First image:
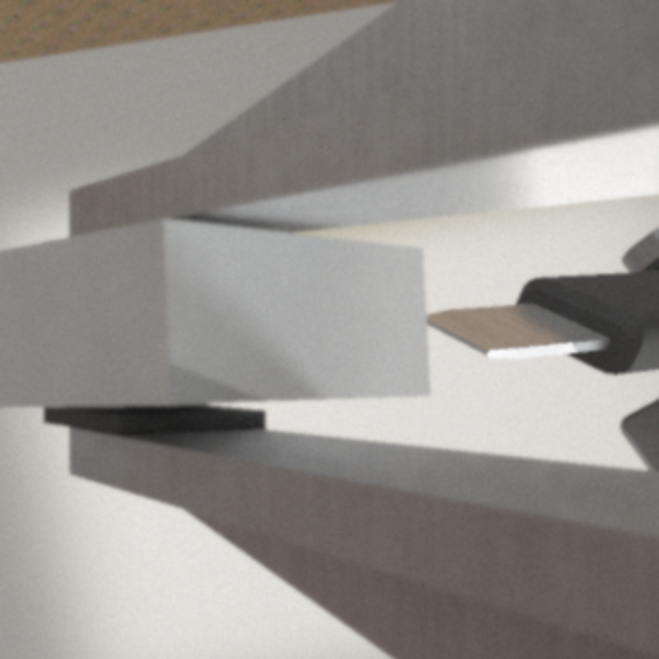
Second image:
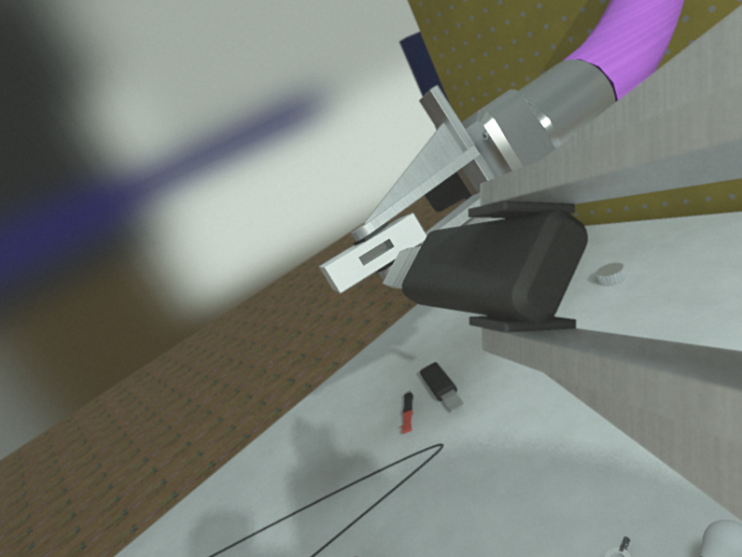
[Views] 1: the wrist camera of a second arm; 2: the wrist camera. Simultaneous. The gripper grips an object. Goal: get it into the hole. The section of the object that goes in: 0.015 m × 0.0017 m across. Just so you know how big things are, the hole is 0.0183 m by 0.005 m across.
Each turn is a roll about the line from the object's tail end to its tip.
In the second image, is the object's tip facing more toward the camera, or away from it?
Away

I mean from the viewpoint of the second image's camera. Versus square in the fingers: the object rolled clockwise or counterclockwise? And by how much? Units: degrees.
30 degrees clockwise
